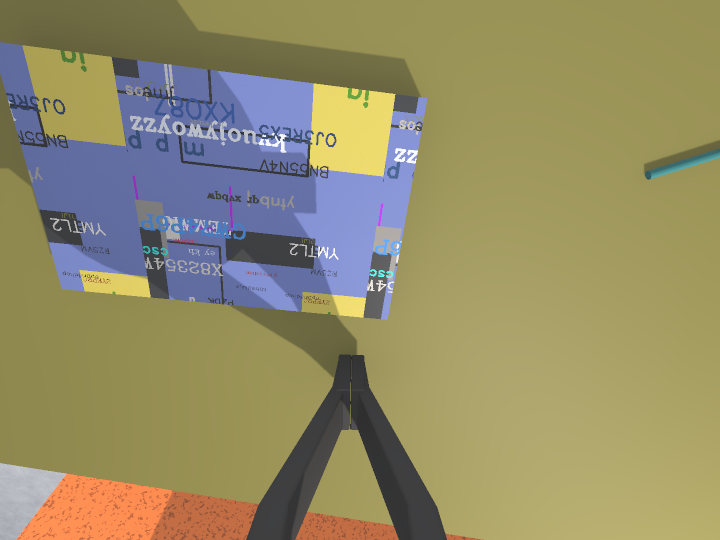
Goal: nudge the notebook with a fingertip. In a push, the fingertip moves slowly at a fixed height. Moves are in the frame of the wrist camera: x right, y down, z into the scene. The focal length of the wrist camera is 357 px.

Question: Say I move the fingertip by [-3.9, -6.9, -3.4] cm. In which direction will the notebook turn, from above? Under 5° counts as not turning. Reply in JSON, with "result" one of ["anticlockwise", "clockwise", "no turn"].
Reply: {"result": "anticlockwise"}

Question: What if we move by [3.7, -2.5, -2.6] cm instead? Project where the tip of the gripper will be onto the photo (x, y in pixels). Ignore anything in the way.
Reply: [442, 331]

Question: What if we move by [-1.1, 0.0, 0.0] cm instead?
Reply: [327, 373]

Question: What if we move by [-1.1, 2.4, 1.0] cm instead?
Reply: [329, 415]

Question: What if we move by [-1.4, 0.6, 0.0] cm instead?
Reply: [321, 386]
